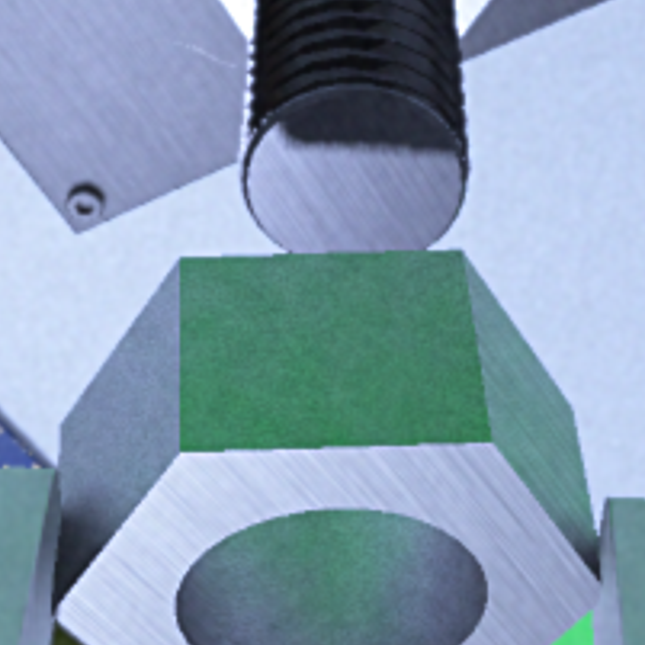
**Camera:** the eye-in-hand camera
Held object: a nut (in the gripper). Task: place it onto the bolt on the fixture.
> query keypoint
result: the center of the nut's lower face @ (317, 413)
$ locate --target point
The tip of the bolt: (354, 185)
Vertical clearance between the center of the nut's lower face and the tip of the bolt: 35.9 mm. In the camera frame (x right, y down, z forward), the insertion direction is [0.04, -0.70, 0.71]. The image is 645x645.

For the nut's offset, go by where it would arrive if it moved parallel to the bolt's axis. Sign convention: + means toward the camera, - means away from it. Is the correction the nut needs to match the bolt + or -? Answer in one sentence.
The correction is -.
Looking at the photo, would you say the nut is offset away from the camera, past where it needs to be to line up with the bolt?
No
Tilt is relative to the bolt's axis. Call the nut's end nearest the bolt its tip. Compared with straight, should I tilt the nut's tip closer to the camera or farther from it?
Farther from the camera.
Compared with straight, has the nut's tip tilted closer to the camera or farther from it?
Closer to the camera.
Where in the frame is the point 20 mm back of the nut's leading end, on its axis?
(331, 602)
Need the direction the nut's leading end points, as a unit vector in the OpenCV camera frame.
[-0.03, -0.76, 0.65]
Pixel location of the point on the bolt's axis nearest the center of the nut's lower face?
(352, 432)
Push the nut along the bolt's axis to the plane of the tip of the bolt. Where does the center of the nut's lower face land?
(324, 168)
